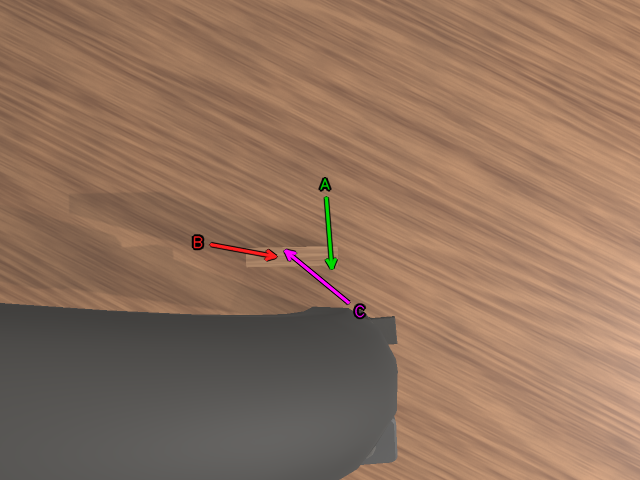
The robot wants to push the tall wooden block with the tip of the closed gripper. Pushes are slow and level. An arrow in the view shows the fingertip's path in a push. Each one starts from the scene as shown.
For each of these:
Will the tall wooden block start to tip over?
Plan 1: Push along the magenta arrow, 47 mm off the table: Yes
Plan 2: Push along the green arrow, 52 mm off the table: Yes
